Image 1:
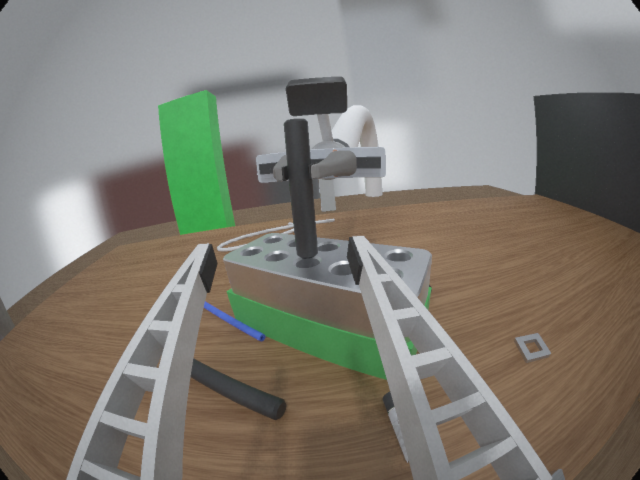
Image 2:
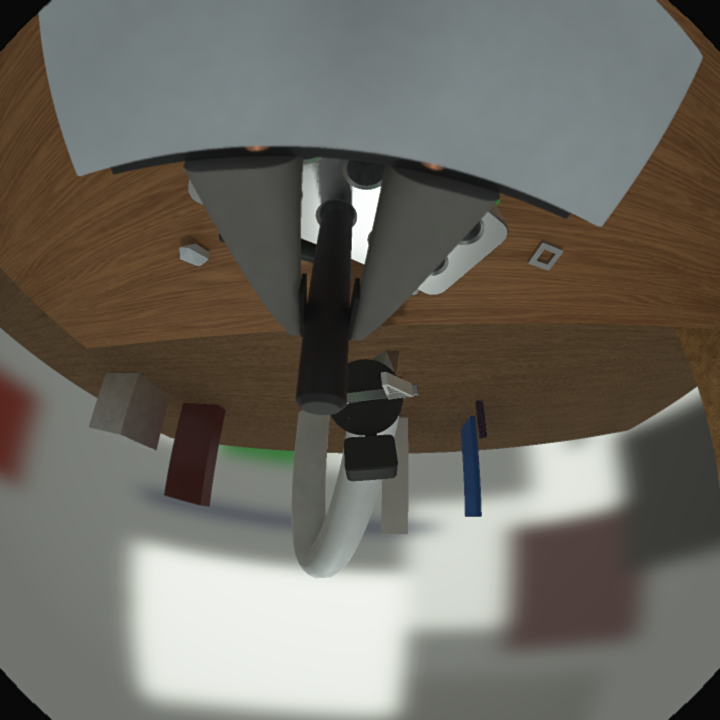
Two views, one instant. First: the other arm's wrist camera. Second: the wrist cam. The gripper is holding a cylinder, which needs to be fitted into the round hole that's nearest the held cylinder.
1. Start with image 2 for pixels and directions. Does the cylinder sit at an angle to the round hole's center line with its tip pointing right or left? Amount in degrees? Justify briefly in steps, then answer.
Tip at (336, 220)
50 mm back along its center line: (329, 289)
If it were straight, that would be at (325, 287)
The difference has a component of 4.7 px right
At about 2.46 px/mm, that's 4.7 / 2.46 = 1.9 mm
Its tail end leans asin(1.9 / 50) = 2° that way, so its tip points left
=> left, 2 degrees
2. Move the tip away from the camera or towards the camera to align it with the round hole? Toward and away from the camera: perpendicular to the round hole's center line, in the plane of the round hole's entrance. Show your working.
Image 2: tip at (336, 220), round hole at (336, 216)
Image 1: tip at (307, 255), round hole at (307, 261)
Let g be the gap along the axis, d the offset away from image 2's camera, and s the offset to the right in image 2
s ≈ 0.6 mm
In image 2 it looks 1.8 mm out along the axis: 0.54 g + 0.84 d = 1.8
In image 1 it looks 4.8 mm out along the axis: 0.91 g - 0.4 d - 0.14 s = 4.8
Solving: g = 4.9 mm, d = -1.0 mm
=> away
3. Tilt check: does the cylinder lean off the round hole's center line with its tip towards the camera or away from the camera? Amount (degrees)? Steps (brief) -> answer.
If it were straight, the cylinder would be seen about 34° from end-on
It's seen about 34° from end-on
Its tail end leans 34 - 34 = 0°
=> 0 degrees
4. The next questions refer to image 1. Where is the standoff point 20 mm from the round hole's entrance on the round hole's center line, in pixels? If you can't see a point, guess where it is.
(304, 237)
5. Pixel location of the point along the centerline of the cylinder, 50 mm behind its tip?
(301, 190)
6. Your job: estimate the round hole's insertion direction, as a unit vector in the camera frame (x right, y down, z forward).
[0.10, 0.93, 0.35]
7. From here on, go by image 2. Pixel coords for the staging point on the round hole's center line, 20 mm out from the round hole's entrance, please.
(332, 238)
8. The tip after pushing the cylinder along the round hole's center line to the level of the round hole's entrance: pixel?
(337, 215)
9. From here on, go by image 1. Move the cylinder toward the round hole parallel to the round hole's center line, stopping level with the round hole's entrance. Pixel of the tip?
(308, 260)
